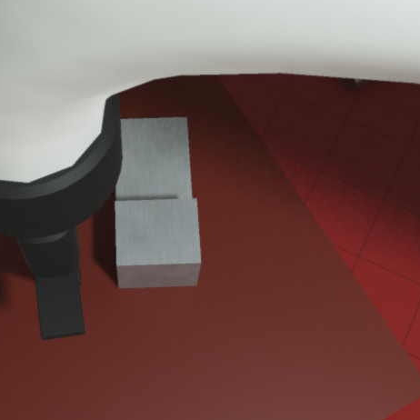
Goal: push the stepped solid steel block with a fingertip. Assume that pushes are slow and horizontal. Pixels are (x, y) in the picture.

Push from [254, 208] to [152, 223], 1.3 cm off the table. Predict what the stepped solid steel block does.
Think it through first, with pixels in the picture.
In the picture, it goes mostly left.
The center of mass is at [155, 221].
The push's line passes through the center of mass.
Pushing left, through the center of mass, slides it with almost no turn.
Answer: It slides along with almost no turn.
